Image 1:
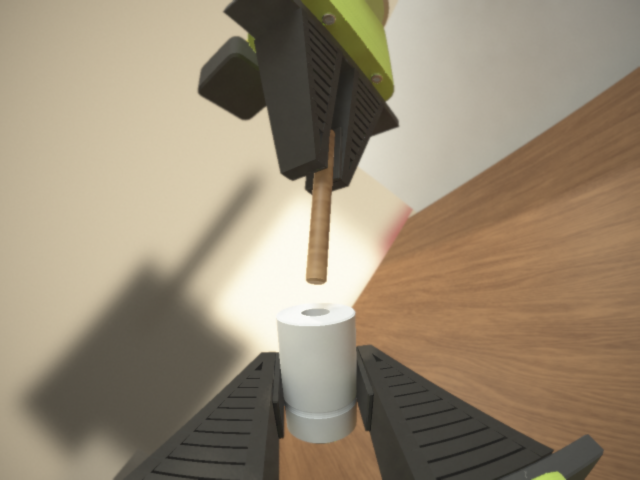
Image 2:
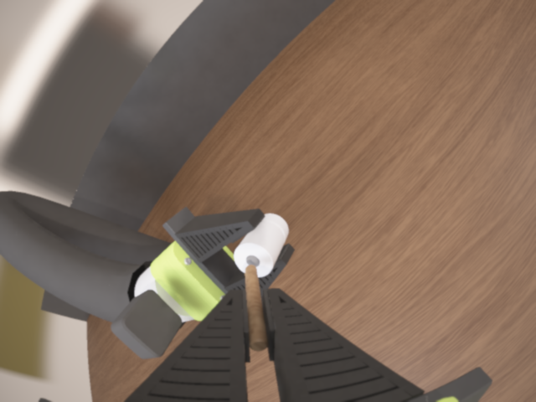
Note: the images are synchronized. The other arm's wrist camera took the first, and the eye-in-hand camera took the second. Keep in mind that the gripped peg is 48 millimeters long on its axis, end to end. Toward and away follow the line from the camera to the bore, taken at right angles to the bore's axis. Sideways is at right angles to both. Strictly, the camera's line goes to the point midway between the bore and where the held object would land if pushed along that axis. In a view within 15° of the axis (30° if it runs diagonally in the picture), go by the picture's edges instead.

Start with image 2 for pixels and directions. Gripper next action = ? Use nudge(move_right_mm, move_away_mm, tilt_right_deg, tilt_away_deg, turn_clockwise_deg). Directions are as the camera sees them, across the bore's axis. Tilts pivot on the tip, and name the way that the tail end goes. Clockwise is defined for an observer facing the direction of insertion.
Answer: nudge(-1.2, 1.3, -16, 19, 0)
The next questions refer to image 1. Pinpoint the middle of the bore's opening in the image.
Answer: (315, 312)
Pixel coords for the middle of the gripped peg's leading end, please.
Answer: (315, 282)
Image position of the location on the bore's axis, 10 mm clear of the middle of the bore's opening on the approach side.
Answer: (313, 272)
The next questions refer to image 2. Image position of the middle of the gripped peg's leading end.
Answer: (250, 269)
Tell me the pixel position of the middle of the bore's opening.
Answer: (252, 261)
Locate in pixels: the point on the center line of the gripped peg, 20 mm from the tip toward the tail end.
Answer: (253, 294)
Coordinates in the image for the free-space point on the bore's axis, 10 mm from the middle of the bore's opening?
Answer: (245, 273)
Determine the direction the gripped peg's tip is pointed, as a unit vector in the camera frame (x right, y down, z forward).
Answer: [-0.10, -0.23, 0.97]
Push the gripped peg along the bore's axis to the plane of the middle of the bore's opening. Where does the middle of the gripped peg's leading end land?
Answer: (256, 260)
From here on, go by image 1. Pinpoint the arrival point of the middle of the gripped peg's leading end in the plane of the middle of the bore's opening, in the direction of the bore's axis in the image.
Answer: (317, 310)
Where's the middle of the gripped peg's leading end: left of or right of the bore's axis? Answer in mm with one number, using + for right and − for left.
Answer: 0.5
